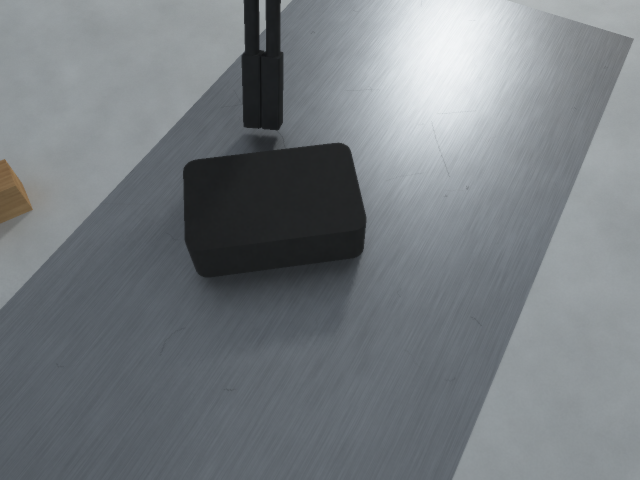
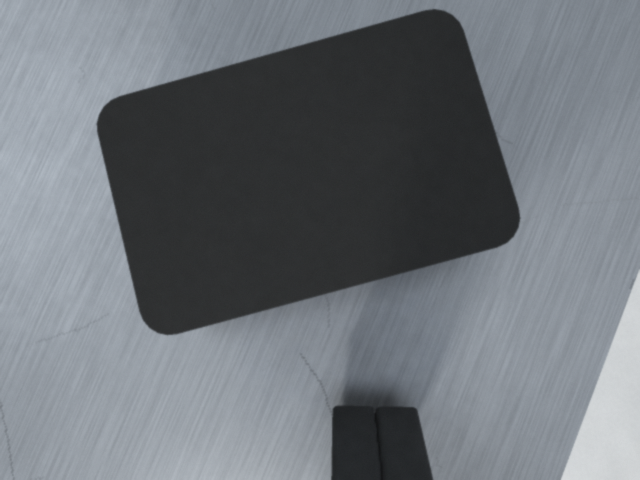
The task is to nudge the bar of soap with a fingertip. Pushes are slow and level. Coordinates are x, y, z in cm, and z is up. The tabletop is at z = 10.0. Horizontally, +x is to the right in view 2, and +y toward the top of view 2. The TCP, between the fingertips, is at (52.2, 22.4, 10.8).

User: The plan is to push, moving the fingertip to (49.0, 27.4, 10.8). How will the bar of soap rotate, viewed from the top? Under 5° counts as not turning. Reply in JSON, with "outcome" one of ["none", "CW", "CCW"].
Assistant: {"outcome": "CW"}

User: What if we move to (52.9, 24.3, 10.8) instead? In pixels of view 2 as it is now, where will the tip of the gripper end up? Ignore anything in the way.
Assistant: (399, 356)
